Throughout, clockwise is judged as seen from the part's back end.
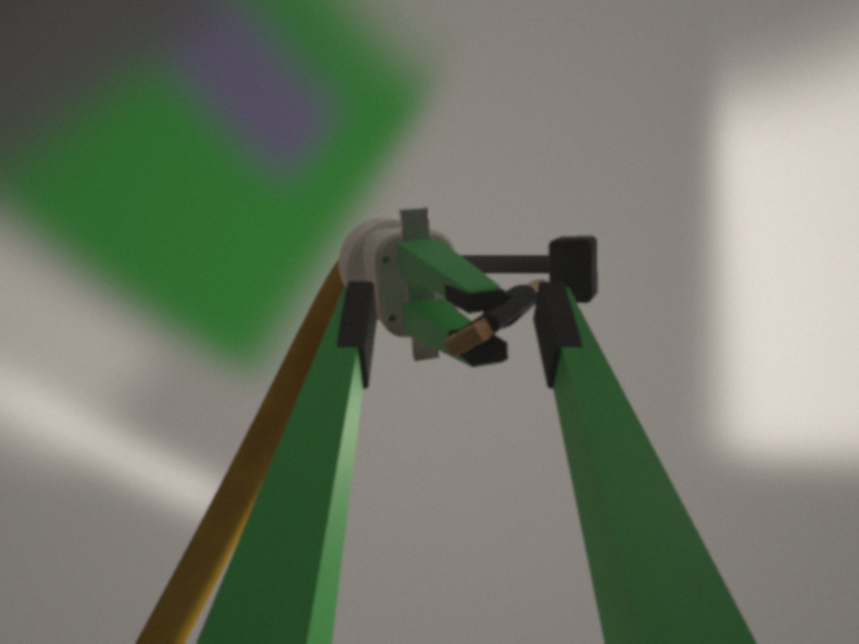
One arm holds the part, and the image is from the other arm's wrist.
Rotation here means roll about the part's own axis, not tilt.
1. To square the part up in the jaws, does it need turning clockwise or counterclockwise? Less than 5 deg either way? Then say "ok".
Counterclockwise
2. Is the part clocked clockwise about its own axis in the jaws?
Yes
